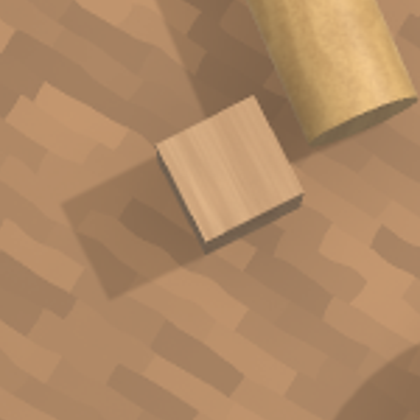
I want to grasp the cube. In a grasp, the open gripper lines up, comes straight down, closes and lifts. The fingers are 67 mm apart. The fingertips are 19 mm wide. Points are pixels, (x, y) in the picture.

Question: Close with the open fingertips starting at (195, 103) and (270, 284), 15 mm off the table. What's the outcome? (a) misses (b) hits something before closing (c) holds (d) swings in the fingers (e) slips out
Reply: c
